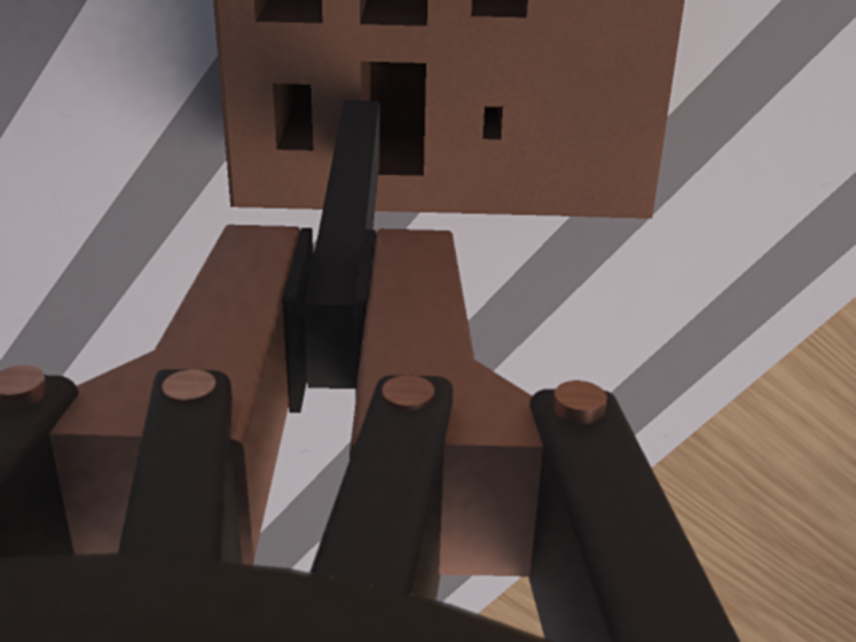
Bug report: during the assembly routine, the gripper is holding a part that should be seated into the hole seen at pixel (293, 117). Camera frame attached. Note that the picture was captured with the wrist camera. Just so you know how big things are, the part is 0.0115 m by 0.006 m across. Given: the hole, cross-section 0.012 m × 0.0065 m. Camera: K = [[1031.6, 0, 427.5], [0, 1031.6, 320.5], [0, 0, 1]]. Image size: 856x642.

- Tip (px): (361, 132)
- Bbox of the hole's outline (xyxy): [272, 83, 313, 150]
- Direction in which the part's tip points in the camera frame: [0.00, -0.52, 0.86]
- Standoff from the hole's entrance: 1 mm
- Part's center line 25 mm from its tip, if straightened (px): (350, 192)
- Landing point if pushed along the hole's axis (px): (362, 129)
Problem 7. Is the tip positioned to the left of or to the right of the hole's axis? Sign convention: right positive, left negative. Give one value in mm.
12
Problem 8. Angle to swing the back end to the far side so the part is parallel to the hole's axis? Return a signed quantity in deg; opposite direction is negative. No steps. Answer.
0.3
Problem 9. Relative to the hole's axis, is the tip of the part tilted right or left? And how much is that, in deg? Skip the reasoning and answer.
1.0° left
